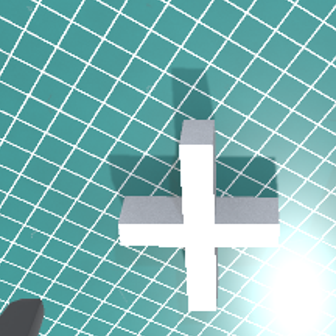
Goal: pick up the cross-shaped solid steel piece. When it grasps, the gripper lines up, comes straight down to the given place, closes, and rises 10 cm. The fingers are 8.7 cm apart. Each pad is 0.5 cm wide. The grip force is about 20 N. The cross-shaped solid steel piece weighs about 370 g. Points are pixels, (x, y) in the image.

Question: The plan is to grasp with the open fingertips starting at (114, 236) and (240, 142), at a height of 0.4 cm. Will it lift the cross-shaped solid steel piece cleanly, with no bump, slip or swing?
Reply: Yes
